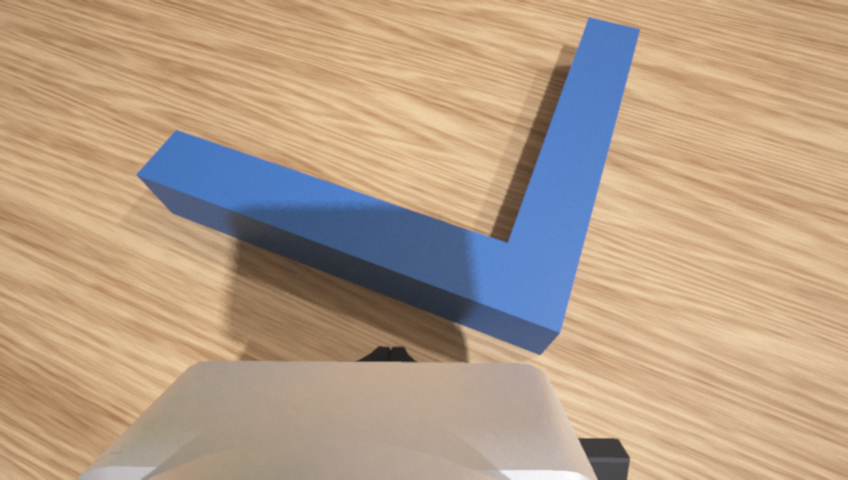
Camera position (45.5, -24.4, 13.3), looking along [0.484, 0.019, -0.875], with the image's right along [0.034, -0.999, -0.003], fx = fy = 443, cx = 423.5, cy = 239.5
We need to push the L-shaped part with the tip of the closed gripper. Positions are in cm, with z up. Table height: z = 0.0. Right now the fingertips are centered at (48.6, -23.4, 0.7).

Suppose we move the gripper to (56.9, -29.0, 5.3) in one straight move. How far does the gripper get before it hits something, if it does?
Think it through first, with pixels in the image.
Path of the gripper's tip: (391, 357) to (600, 26)
Height above the table: 0.7 cm to 5.3 cm
After 1.8 cm, a finger hits the L-shaped part at (437, 293).
Answer: About 1.8 cm
